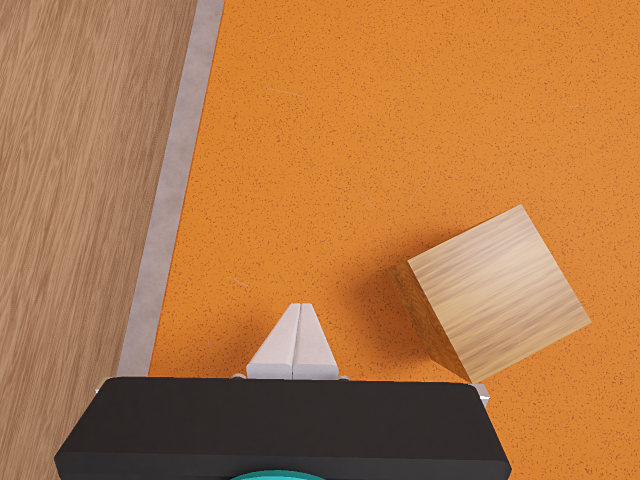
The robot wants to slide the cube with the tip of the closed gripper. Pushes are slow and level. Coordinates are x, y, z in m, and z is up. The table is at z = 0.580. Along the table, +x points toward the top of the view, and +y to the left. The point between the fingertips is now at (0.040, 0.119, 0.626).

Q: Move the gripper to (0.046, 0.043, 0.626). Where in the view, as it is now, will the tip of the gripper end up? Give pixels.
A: (461, 299)

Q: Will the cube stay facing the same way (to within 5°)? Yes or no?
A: Yes

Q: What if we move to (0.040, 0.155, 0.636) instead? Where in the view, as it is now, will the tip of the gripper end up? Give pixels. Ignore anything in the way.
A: (217, 314)
